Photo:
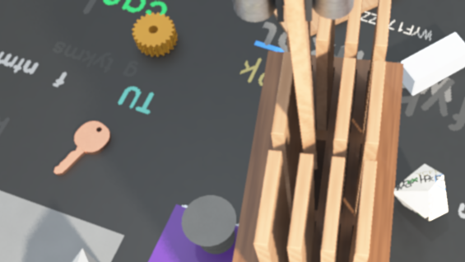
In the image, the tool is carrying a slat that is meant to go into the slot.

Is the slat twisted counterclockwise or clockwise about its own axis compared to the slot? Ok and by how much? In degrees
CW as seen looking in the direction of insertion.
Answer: 9° counterclockwise
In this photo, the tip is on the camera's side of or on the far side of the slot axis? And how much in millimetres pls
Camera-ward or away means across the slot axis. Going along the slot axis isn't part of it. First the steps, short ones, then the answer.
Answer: Tip at [309, 131], slot at [315, 174]
Gap along the axis ≈ 33.8 mm
Pushed straight in, it lands at [310, 171]
Its miss has a component of 2.5 px away from the camera
Scale that way ≈ 2.19 px/mm
Offset = 2.5 / 2.19 = 1.1 mm
Answer: 1.1 mm to the far side
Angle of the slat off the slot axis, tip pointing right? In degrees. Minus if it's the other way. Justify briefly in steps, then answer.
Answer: Tip at [309, 131]
50 mm back along its center line: [300, 43]
If it were straight, that would be at [306, 44]
The difference has a component of 5.9 px left
At about 3.5 px/mm, that's 5.9 / 3.5 = 1.7 mm
Its tail end leans asin(1.7 / 50) = 2° that way, so its tip points right
Answer: 2
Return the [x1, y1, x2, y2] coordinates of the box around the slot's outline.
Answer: [304, 139, 326, 210]
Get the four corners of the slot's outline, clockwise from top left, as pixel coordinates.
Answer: [313, 139], [326, 140], [317, 210], [304, 209]
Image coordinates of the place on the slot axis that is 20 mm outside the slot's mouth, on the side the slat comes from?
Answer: [315, 151]
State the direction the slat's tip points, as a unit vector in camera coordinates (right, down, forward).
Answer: [0.03, 0.36, 0.93]
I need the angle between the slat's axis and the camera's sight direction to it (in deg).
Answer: 30
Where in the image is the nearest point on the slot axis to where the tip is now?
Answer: [315, 133]
